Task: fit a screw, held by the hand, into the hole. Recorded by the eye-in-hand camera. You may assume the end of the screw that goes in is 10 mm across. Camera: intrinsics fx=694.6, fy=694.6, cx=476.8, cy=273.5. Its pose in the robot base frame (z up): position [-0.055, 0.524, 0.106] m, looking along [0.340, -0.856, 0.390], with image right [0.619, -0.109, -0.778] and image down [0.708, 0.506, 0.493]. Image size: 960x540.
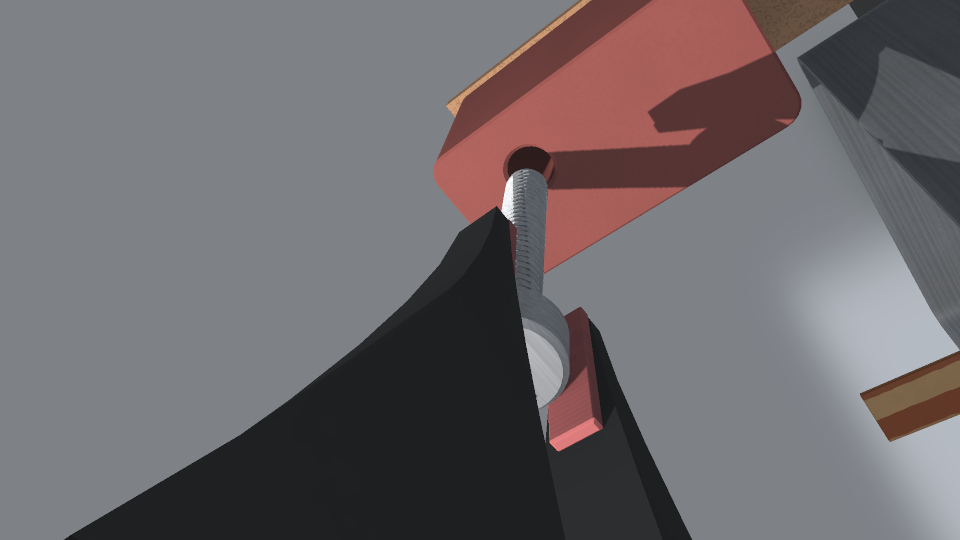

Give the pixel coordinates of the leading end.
[526, 187]

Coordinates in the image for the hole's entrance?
[530, 170]

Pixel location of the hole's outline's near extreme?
[533, 147]

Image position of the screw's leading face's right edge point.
[547, 189]

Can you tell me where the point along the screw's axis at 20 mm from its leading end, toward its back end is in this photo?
[522, 225]

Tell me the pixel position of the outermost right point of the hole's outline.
[553, 172]

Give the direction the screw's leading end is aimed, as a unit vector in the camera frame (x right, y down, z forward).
[0.11, -0.51, 0.86]

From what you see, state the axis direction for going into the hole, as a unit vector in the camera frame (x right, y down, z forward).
[0.11, -0.51, 0.86]

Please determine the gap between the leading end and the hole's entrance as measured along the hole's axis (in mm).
9 mm

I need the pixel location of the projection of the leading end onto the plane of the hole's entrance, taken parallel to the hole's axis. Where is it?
[528, 171]

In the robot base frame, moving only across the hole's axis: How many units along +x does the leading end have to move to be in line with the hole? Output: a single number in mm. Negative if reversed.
0

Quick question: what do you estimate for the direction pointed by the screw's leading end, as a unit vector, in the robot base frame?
[0.00, -1.00, 0.00]

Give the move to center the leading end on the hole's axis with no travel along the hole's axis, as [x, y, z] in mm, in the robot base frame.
[-0.2, 0.0, -0.6]

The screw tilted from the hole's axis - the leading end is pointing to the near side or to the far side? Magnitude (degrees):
near side, 0.1°

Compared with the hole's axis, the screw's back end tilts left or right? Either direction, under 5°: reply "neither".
neither

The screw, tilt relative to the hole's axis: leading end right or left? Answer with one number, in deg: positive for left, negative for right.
0.1

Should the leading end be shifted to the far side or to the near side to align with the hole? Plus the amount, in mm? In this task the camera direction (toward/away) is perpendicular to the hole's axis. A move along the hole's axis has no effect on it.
near side, 1 mm
